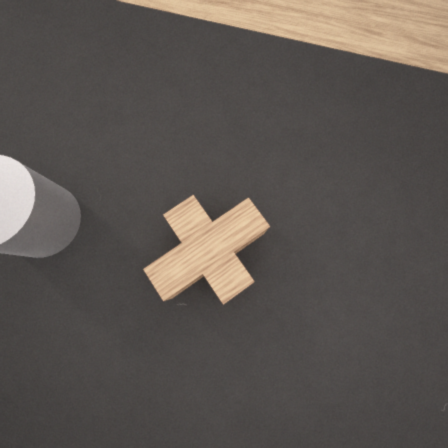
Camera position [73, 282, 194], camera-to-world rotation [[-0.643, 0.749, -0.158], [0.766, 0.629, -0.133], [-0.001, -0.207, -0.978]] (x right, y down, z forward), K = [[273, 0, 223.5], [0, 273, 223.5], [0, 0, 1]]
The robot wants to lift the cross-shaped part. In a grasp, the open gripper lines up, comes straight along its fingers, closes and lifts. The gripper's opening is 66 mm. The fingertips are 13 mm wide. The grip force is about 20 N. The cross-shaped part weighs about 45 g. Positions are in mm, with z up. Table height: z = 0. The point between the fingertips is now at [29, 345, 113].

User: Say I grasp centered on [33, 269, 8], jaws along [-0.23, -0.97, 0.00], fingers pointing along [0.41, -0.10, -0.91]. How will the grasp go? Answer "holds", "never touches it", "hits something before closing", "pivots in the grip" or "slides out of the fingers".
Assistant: holds
